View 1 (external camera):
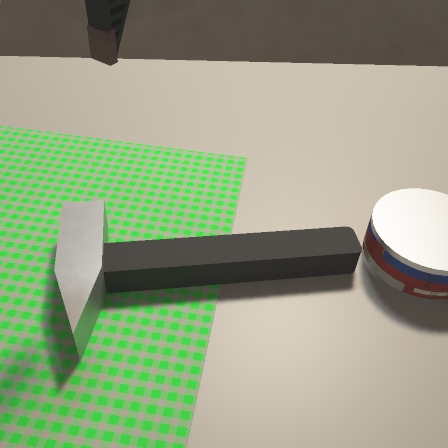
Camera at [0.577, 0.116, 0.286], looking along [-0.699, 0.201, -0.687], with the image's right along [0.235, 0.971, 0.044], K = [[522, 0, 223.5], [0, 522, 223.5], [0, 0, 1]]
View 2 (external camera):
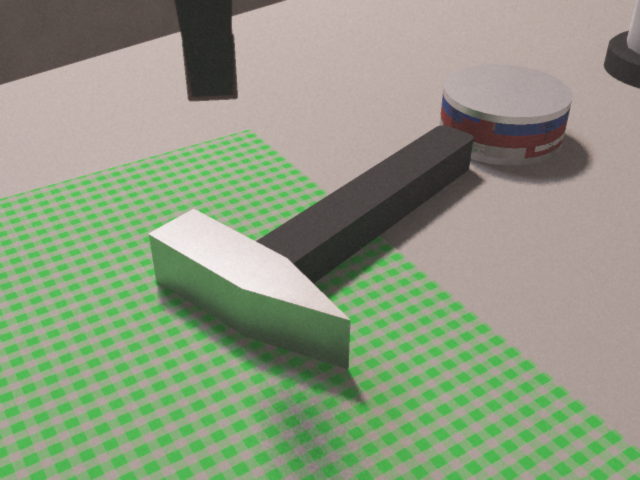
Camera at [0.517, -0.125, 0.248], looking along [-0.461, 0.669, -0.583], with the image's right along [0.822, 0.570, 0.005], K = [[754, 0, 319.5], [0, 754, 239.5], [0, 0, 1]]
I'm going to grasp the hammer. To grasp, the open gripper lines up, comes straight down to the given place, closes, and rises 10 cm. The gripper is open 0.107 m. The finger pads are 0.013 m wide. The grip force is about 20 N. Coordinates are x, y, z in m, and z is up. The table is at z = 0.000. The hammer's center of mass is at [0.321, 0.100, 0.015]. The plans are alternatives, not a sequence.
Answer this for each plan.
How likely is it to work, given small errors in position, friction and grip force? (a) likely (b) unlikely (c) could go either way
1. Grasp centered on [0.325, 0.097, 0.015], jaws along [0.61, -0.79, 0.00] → c
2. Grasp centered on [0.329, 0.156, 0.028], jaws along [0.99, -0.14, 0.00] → b
